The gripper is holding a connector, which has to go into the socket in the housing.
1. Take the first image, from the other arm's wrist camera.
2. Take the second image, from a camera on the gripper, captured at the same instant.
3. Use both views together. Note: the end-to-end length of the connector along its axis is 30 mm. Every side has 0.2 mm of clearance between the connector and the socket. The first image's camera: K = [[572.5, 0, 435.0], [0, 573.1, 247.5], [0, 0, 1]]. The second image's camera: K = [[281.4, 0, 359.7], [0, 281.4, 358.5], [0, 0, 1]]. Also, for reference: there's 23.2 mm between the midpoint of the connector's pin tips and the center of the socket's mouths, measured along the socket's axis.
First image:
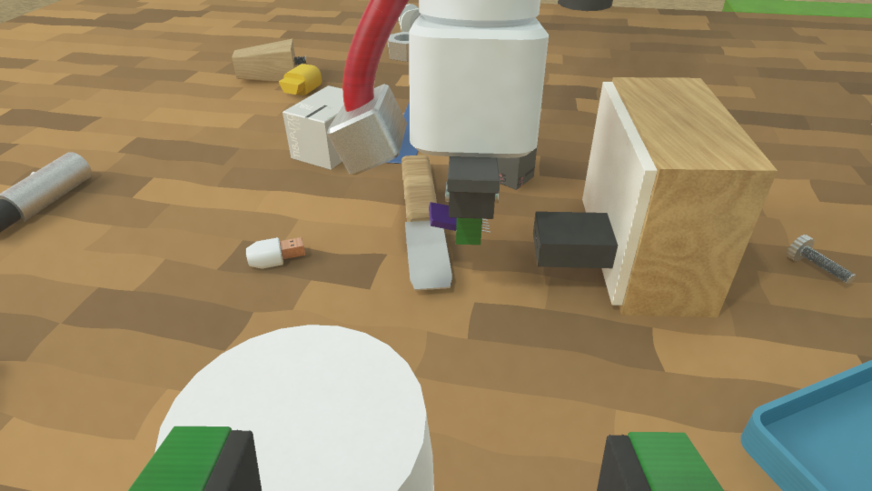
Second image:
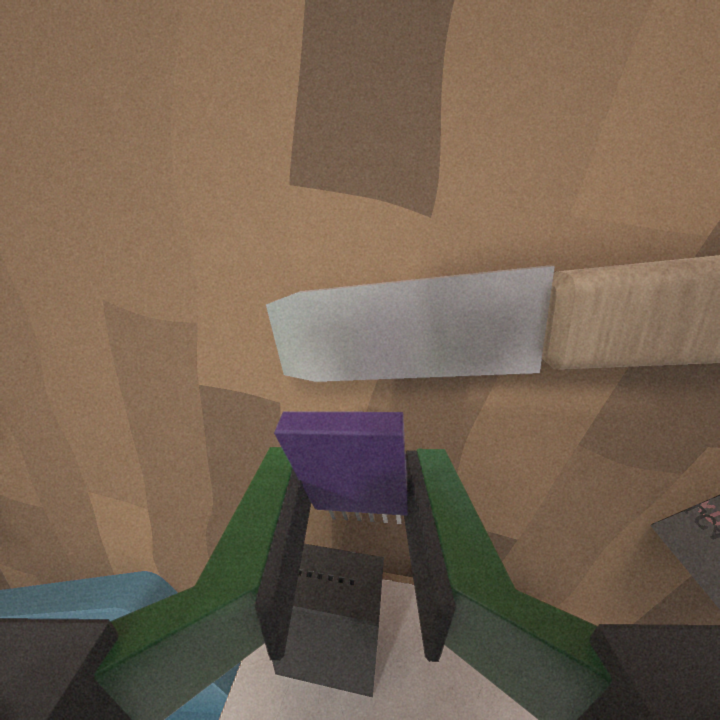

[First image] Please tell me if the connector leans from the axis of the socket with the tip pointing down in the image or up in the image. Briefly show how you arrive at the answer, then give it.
Tip at (488, 225)
30 mm back along its center line: (431, 213)
If it were straight, that would be at (429, 223)
The difference has a component of 9.7 px up in the image
At about 2.01 px/mm, that's 9.7 / 2.01 = 4.8 mm
Its rear end leans asin(4.8 / 30) = 9° that way, so its tip points down in the image
Final answer: down
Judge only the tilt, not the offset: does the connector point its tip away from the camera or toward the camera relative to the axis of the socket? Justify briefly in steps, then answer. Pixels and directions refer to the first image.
If it were straight, the connector would be seen about 87° from end-on
It's seen about 73° from end-on
Its rear end leans 87 - 73 = 14° toward the camera, so its tip points away from the camera
Final answer: away
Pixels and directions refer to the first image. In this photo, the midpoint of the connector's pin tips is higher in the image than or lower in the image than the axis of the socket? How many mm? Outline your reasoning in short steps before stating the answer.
Tip at (488, 225), socket at (536, 238)
Gap along the axis ≈ 23.2 mm
Pushed straight in, it lands at (534, 226)
Its miss has a component of 12.4 px up in the image
Scale that way ≈ 2.02 px/mm
Offset = 12.4 / 2.02 = 6.1 mm
Final answer: higher, 6.1 mm
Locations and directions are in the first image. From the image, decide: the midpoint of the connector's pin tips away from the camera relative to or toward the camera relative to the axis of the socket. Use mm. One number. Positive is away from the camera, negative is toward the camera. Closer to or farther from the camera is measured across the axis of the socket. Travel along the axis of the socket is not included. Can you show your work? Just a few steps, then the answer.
The first image: tip at (488, 225), socket at (536, 238)
The second image: tip at (366, 519), socket at (325, 577)
Let g be the gap along the axis, d the offset away from the first image's camera, and s the offset downward in the first image
s ≈ -6.1 mm
In the first image it looks 23.9 mm out along the axis: 0.99 g + 0.13 d = 23.9
In the second image it looks 8.5 mm across the axis (right is positive): 0.95 d - 0.3 s = 8.5
Solving: g = 23.2 mm, d = 7.0 mm
Final answer: 7.0
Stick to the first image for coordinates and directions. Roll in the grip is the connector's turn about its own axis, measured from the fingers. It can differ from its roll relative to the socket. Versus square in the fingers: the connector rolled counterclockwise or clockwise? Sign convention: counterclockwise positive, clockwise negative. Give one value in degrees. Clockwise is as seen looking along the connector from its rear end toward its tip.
-6
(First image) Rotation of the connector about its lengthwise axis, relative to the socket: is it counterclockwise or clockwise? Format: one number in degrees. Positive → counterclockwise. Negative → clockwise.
1
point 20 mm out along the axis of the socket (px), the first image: (495, 237)
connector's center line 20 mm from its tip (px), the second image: (350, 465)
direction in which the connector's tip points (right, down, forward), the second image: [0.13, 0.77, 0.63]
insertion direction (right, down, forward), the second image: [-0.02, 0.91, 0.41]
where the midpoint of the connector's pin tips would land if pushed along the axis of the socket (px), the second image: (363, 588)
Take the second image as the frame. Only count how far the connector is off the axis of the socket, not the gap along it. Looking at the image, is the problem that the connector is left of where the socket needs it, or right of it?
It's right of it.
